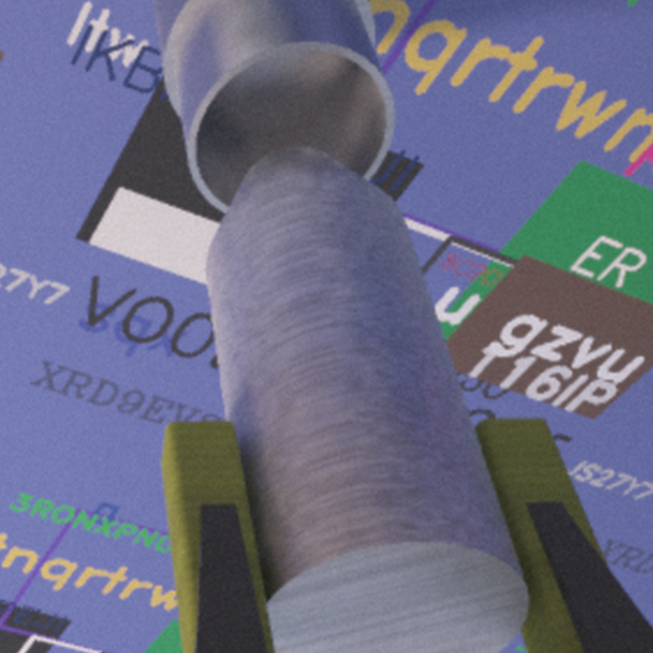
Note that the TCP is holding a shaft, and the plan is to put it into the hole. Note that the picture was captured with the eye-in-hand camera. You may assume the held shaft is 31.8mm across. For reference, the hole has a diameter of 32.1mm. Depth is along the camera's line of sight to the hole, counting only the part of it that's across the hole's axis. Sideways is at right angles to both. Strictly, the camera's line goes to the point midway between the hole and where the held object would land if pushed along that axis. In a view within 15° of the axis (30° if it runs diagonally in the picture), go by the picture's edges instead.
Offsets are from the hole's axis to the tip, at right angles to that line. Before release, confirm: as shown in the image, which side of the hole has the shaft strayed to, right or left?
Left
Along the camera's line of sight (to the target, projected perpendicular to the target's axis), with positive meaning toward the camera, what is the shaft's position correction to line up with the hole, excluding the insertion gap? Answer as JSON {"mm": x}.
{"mm": 5.0}
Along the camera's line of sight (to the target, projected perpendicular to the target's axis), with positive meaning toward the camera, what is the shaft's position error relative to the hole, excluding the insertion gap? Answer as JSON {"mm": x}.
{"mm": -5.0}
